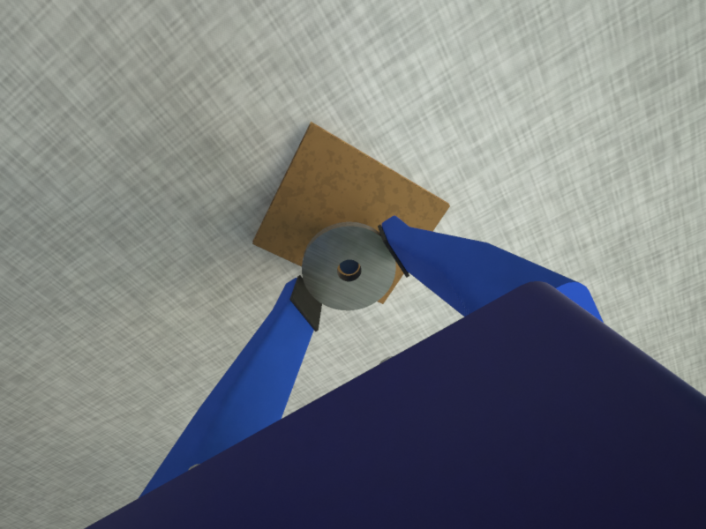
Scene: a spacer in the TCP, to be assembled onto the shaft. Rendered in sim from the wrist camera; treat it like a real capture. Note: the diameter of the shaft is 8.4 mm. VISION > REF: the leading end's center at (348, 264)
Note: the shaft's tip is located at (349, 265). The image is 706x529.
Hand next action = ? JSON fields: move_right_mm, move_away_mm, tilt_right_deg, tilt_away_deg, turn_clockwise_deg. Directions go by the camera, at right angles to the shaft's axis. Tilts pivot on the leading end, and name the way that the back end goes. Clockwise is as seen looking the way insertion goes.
{"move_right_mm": 0.3, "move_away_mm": 0.6, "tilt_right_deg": 0, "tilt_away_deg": 0, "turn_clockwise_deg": 0}
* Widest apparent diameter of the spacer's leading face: 91 px
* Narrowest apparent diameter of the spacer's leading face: 82 px
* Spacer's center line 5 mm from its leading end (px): (349, 269)
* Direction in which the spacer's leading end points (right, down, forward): [-0.08, -0.42, 0.91]
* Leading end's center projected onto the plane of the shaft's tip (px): (348, 264)
